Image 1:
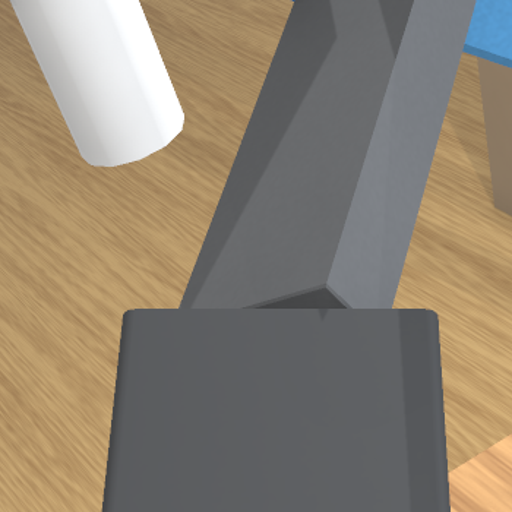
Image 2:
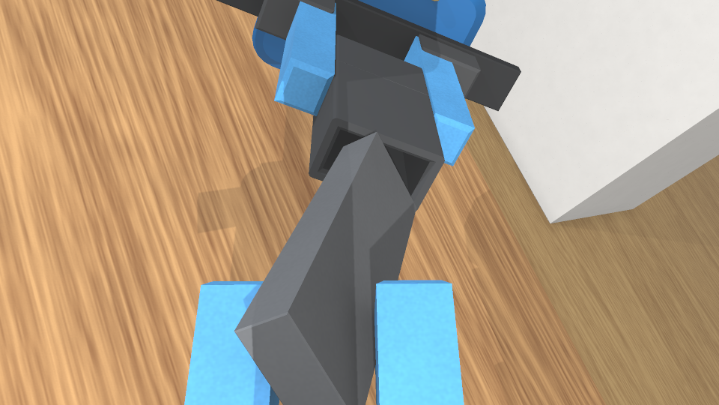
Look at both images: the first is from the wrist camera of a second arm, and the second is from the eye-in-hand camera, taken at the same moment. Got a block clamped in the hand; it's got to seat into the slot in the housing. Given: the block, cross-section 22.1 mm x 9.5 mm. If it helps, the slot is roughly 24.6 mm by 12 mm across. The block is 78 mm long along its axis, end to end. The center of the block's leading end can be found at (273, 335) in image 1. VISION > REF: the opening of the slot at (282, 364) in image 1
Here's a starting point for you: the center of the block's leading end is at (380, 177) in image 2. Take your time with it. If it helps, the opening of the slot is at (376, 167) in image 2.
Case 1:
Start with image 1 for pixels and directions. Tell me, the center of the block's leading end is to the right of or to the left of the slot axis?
Left

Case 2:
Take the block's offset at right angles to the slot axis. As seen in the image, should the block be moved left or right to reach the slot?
Right

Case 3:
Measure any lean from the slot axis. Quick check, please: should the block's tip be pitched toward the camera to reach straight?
Yes

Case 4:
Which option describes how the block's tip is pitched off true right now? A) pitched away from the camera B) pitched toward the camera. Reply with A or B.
A

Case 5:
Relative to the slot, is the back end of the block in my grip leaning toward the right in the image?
Yes

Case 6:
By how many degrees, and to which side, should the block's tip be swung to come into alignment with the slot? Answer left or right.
14 degrees, right

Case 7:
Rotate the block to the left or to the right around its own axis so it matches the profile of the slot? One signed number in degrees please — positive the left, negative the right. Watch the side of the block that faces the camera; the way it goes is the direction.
-39

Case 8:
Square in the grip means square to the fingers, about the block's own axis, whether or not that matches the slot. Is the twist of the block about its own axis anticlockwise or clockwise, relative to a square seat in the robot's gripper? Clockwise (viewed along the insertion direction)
Anticlockwise

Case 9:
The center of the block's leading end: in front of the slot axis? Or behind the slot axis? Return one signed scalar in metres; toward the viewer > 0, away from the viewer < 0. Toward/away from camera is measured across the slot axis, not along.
0.000
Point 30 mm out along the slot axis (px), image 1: (286, 153)
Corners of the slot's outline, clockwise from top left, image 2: (340, 131), (430, 164), (410, 200), (322, 170)
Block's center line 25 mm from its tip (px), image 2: (362, 221)
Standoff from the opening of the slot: 0.004 m
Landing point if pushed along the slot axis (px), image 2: (379, 169)
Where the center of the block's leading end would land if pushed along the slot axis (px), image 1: (272, 365)

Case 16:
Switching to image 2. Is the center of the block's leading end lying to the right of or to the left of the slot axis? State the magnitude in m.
Right, 0.001 m

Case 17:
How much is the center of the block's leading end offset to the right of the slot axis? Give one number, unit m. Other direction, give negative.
+0.001
